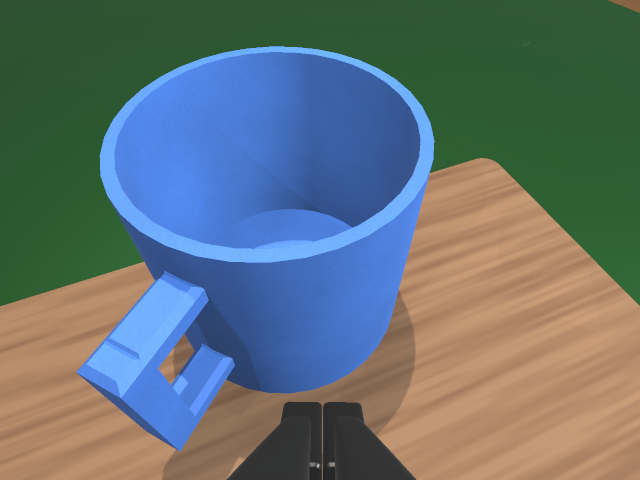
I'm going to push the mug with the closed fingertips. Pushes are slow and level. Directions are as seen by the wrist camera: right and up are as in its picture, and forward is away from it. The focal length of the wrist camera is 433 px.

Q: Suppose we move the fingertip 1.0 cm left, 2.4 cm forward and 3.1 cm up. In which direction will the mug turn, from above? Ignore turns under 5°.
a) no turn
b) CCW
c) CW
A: a

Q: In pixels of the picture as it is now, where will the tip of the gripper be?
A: (289, 297)

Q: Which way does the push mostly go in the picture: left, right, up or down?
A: up
